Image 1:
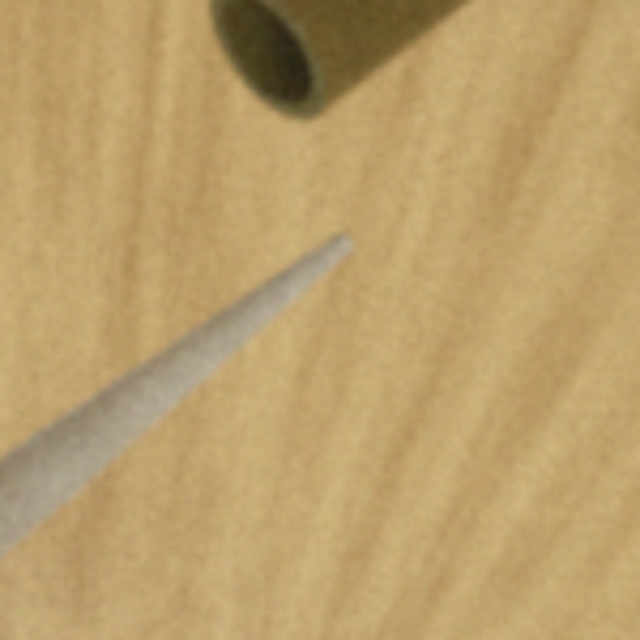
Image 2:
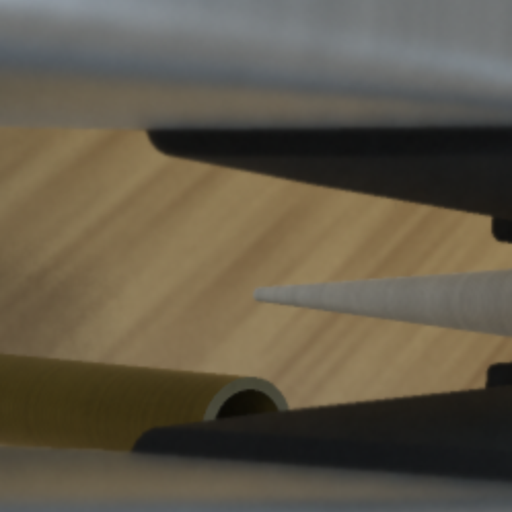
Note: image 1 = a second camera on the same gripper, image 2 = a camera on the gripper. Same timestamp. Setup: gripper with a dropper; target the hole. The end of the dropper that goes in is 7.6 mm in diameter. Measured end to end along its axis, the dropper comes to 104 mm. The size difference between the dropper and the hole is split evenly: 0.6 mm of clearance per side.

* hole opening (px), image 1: (266, 50)
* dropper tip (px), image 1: (345, 240)
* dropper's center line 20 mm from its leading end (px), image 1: (125, 409)
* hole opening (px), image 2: (247, 430)
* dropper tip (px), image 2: (259, 294)
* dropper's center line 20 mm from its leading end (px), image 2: (390, 298)
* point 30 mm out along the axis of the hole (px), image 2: (451, 457)
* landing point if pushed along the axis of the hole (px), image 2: (249, 294)
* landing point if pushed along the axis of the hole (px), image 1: (363, 227)
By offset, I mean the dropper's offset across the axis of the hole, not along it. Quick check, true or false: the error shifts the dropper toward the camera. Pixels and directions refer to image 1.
False
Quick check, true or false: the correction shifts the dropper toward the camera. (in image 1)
True
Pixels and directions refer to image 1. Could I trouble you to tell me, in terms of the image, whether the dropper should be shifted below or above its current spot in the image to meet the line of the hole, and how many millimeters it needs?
Above, 14 mm
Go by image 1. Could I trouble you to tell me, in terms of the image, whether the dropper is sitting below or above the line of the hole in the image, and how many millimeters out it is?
Below, 14 mm
